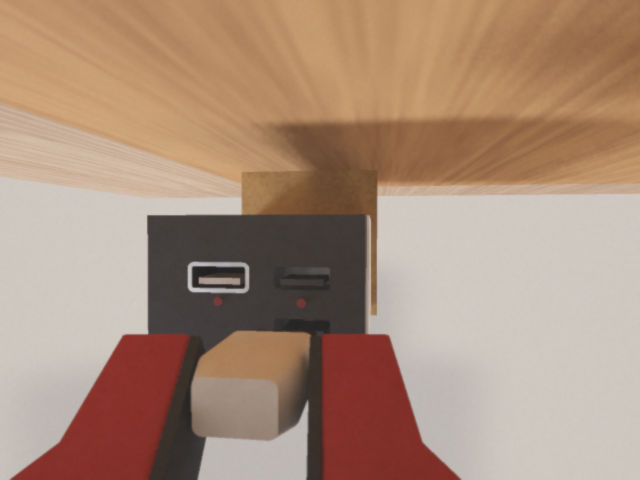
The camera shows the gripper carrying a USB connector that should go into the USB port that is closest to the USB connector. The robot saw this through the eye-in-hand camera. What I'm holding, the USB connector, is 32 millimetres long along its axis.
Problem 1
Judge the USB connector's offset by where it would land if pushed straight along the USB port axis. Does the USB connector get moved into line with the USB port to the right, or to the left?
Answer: right
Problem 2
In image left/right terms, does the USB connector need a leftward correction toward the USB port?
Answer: No
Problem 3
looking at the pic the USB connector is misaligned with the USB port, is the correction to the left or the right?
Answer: to the right
